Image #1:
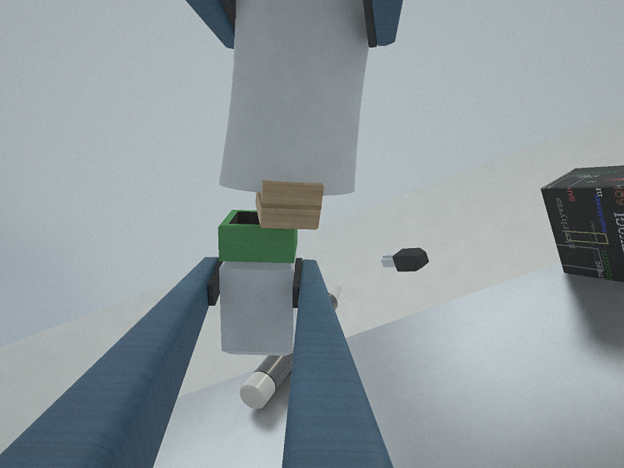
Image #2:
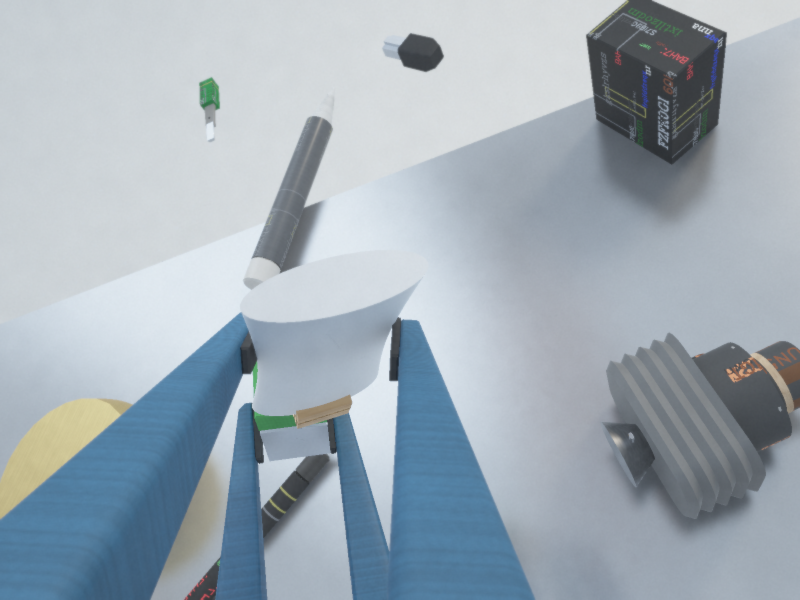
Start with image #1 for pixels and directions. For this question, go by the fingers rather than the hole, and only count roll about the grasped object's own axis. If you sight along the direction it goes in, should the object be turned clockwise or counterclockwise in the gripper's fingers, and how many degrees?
Clockwise, 23 degrees
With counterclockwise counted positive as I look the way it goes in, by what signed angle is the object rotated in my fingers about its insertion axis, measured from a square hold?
23°
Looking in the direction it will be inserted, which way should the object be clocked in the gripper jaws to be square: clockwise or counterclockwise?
Clockwise
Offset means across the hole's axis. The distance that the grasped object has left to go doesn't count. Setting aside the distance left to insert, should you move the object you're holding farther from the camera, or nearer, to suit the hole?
Farther
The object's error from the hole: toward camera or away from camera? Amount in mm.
Toward camera, 6.7 mm.
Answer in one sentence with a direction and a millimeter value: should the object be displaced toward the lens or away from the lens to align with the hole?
It should be displaced 6.7 mm away from the lens.
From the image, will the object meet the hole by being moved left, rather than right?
Yes
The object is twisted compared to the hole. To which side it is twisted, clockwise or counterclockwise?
Counterclockwise
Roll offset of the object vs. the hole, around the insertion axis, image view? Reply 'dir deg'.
ccw 12
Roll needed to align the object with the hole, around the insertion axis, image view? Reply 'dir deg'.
cw 12
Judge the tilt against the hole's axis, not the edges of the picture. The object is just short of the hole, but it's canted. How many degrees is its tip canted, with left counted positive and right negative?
+5°
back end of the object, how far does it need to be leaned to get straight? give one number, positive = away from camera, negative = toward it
+10°
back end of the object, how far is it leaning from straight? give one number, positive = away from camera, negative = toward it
-10°
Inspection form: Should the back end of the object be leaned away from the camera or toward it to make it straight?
The back end should be leaned 10° away from the camera.
